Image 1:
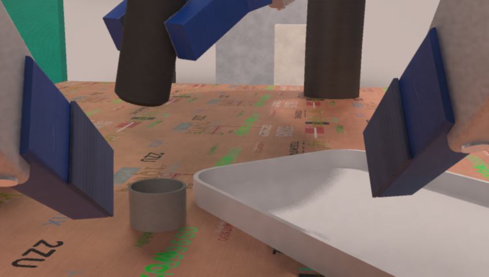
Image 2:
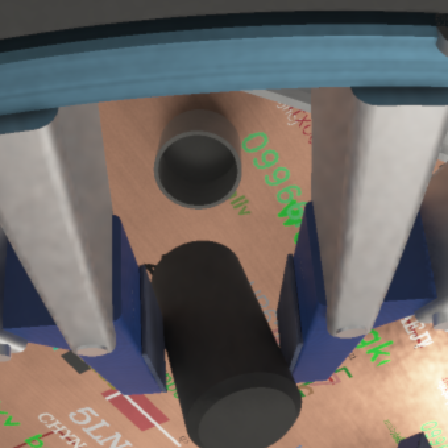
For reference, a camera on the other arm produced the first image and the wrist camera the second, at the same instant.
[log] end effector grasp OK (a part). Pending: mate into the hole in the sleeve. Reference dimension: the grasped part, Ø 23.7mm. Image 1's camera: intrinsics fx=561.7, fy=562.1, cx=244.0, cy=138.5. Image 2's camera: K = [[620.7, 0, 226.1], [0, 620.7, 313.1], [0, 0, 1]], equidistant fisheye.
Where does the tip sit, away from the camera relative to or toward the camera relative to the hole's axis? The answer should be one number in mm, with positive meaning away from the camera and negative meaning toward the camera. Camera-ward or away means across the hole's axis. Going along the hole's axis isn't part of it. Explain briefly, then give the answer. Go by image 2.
Image 2: tip at [195, 276], hole at [197, 171]
Image 1: tip at [141, 99], hole at [157, 185]
Let g be the gap along the axis, d the offset away from image 2's camera, and s the offset to the right in image 2
s ≈ 1.7 mm
In image 2 it looks 26.5 mm out along the axis: 0.45 g + 0.89 d - 0.01 s = 26.5
In image 1 it looks 37.8 mm out along the axis: 0.96 g - 0.17 d - 0.22 s = 37.8
Solving: g = 41.3 mm, d = 8.9 mm
Answer: 8.9
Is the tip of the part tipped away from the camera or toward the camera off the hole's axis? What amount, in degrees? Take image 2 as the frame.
away, 3°
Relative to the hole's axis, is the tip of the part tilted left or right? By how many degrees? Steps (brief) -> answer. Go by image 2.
Tip at [195, 276]
50 mm back along its center line: [246, 420]
If it were straight, that would be at [185, 429]
The difference has a component of 60.0 px right
At about 5.12 px/mm, that's 60.0 / 5.12 = 11.7 mm
Its tail end leans asin(11.7 / 50) = 14° that way, so its tip points left
Answer: left, 14°
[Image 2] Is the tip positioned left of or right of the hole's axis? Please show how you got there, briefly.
Tip at [195, 276], hole at [197, 171]
Gap along the axis ≈ 41.2 mm
Pushed straight in, it lands at [201, 196]
Its miss has a component of 5.6 px right
Scale that way ≈ 3.27 px/mm
Offset = 5.6 / 3.27 = 1.7 mm
Answer: right
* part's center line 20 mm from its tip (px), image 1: [148, 54]
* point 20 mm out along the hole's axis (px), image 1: [156, 143]
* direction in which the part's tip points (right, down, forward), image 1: [-0.21, 0.92, 0.32]
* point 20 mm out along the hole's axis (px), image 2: [194, 204]
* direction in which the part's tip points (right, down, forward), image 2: [-0.24, -0.61, 0.76]
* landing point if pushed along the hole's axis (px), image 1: [143, 190]
